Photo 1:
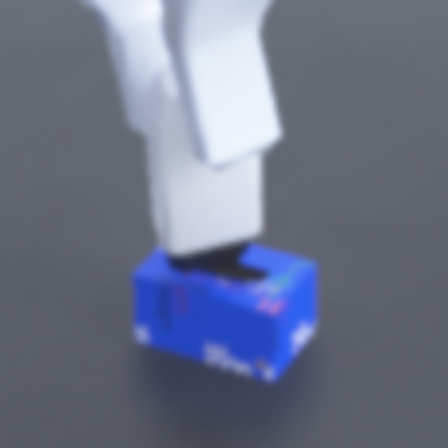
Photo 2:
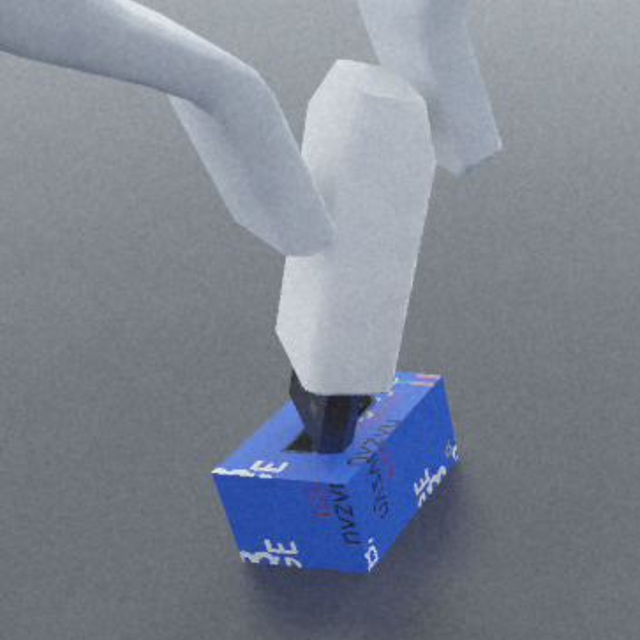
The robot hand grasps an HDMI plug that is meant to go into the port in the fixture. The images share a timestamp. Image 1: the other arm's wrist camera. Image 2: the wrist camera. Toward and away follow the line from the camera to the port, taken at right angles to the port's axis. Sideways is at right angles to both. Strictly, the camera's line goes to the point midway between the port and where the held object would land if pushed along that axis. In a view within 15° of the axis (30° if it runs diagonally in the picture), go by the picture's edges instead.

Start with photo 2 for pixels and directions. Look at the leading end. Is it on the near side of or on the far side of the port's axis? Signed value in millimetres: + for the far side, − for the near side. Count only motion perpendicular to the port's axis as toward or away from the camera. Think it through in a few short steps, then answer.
Photo 2: leading end at (322,423), port at (335,420)
Photo 1: leading end at (209,258), port at (224,268)
Let g be the gap along the axis, d the offset away from photo 2's camera, and s the offset to the right in photo 2
s ≈ -1.6 mm
In photo 2 it looks 0.0 mm out along the axis: 0.87 g + 0.5 d = 0.0
In photo 1 it looks -2.5 mm across the axis (right is positive): 0.99 d + 0.15 s = -2.5
Solving: g = 1.3 mm, d = -2.3 mm
Answer: -2.3
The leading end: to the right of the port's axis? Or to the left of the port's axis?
Left
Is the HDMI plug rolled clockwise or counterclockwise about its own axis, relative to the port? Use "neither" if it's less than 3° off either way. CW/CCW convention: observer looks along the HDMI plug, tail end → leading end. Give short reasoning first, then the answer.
Across its leading end, its midline runs from (302,424) to (341,422)
Matched to the port, that would run from (304,417) to (339,429)
So it's rolled about 43° counterclockwise
Answer: Counterclockwise
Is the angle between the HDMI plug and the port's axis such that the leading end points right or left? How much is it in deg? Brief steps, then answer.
Leading end at (322,423)
30 mm back along its center line: (359,204)
If it were straight, that would be at (259,197)
The difference has a component of 95.3 px right
At about 9.94 px/mm, that's 95.3 / 9.94 = 9.6 mm
Its tail end leans asin(9.6 / 30) = 19° that way, so its leading end points left
Answer: Left, 19°
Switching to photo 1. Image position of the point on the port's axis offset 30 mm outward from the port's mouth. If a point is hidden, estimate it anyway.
(222,110)
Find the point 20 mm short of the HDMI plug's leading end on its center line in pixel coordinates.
(204,181)
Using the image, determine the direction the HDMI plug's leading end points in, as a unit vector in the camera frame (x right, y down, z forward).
[0.08, 0.64, 0.77]
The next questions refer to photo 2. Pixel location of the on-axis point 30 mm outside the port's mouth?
(276,199)
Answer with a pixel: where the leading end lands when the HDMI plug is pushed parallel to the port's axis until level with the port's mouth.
(324,432)
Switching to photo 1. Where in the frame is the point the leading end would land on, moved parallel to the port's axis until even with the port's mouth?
(209,264)
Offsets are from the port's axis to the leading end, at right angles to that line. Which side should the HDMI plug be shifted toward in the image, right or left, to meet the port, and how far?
Right, 2.5 mm
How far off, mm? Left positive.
2.5 mm
